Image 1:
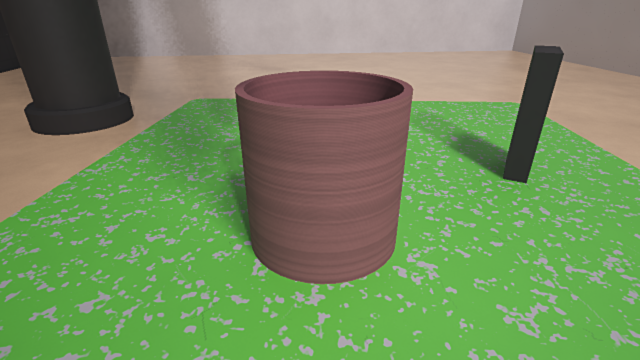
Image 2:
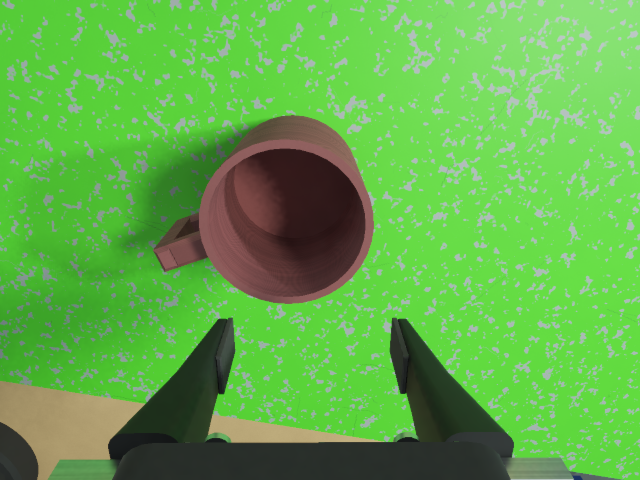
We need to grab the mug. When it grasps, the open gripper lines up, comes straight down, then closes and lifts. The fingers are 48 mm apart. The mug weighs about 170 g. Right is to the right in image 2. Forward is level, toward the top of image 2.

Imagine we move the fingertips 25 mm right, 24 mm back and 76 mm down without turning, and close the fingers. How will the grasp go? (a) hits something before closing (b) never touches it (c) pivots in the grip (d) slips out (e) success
a
